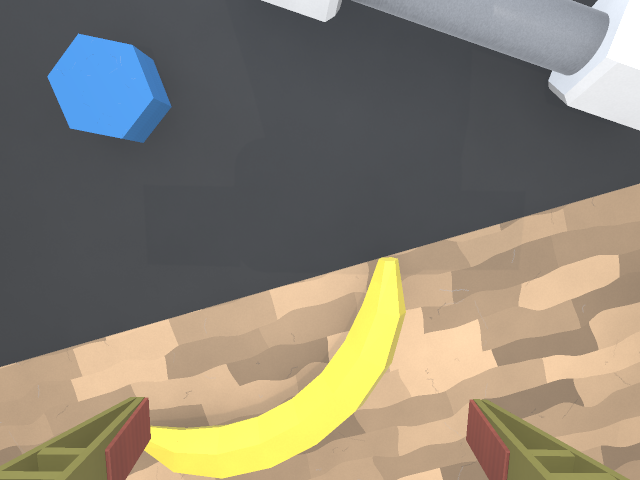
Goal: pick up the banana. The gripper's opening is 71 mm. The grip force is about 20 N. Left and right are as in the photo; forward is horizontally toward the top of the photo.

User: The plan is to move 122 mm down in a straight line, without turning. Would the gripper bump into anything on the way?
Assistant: Yes.
